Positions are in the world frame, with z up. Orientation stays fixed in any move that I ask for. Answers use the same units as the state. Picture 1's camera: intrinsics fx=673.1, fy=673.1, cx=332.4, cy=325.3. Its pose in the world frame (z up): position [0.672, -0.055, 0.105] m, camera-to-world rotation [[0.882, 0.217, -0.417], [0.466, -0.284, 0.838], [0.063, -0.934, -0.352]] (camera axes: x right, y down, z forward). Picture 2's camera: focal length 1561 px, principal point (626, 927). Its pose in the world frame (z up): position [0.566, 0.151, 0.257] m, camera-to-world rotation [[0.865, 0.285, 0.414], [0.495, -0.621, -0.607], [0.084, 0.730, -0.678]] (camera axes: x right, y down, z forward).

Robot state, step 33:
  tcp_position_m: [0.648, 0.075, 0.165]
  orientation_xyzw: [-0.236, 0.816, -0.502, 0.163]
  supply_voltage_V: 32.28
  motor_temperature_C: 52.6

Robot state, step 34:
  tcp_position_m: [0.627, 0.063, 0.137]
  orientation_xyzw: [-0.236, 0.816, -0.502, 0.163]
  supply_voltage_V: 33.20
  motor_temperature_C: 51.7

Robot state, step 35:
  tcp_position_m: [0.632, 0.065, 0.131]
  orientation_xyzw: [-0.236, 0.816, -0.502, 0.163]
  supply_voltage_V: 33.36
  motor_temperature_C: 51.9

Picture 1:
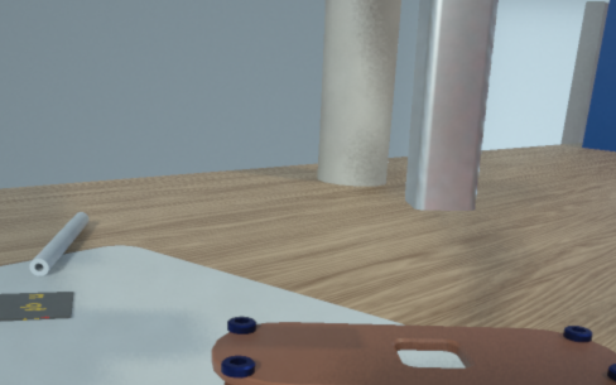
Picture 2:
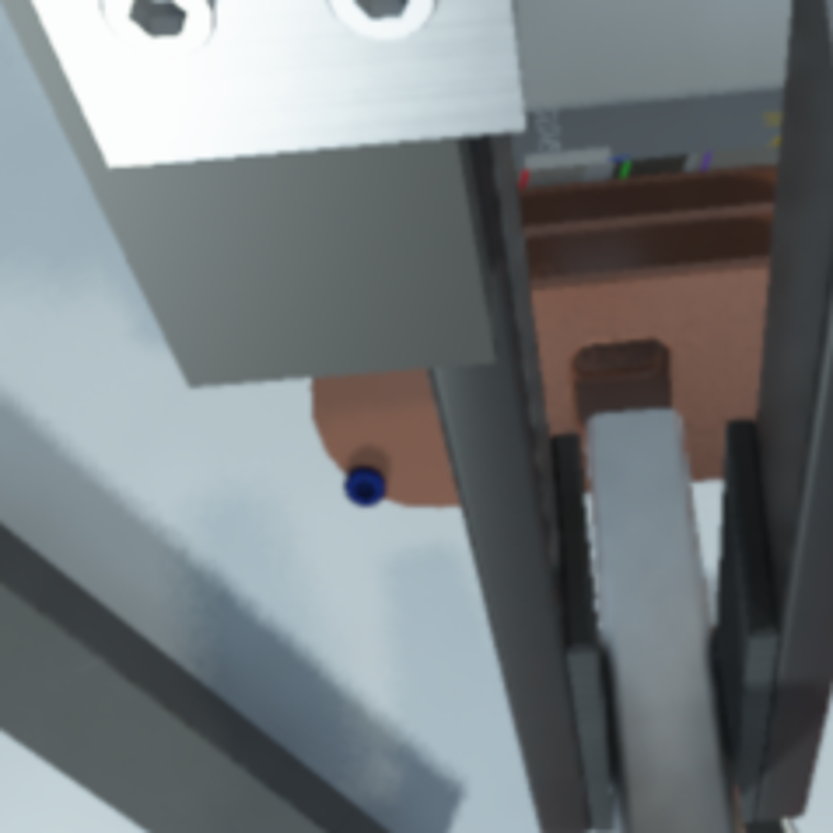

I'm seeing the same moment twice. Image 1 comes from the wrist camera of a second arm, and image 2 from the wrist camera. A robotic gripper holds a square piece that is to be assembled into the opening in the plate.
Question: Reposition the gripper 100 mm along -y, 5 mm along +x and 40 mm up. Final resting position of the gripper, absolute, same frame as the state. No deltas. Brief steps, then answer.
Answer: Now at [0.632, 0.065, 0.131]
Move by [0.005, -0.100, 0.040]
x: 0.632 + 0.005 = 0.637
y: 0.065 - 0.100 = -0.035
z: 0.131 + 0.040 = 0.171
=> [0.637, -0.035, 0.171]

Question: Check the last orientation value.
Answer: [-0.236, 0.816, -0.502, 0.163]

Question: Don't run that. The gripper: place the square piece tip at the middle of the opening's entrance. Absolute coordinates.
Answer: [0.636, 0.060, 0.103]
